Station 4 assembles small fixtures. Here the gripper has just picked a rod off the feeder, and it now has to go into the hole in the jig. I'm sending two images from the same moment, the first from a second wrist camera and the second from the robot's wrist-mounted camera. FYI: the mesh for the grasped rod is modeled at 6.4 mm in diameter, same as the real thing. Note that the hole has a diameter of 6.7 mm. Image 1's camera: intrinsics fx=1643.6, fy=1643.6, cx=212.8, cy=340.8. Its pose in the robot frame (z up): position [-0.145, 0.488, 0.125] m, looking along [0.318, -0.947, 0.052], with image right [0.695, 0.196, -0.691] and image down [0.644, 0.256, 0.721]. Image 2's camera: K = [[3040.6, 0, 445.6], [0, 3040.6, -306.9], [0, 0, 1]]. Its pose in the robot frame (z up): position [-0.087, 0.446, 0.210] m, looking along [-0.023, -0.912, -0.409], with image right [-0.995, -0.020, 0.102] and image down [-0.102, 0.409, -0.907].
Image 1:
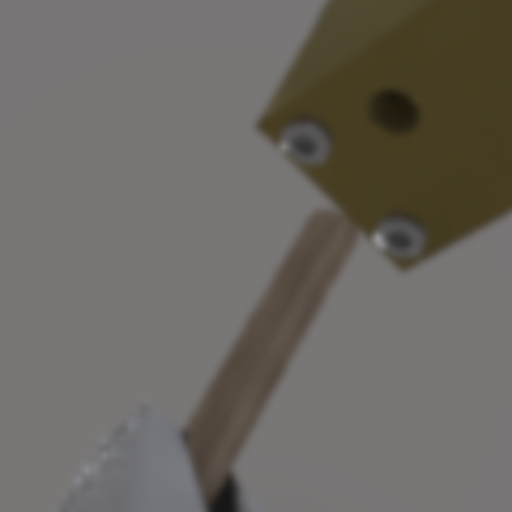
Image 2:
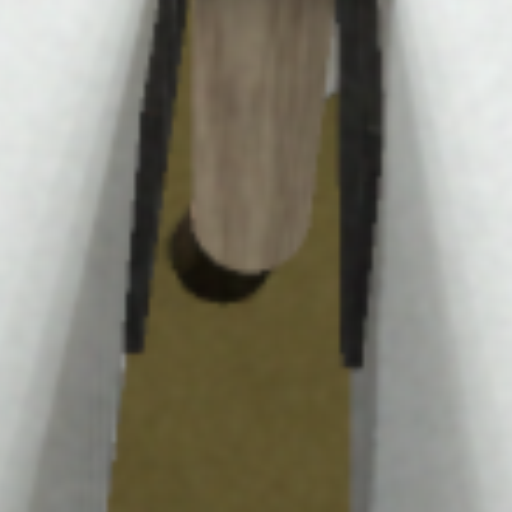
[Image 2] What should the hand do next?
Swing the rod's back end 8.6° toward the bottom of the picture, pivoting on its tip. Move the rod 1.1 mm left and 2.3 mm toward the top of the picture. Then slide it straight in.
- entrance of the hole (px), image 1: [393, 112]
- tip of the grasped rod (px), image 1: [333, 229]
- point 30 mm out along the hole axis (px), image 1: [319, 260]
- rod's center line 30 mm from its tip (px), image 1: [222, 422]
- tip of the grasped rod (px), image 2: [250, 214]
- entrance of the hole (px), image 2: [223, 249]
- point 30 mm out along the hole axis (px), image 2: [232, 161]
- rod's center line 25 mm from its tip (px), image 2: [261, 47]
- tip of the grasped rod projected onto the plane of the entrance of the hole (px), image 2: [240, 286]
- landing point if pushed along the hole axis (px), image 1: [399, 97]
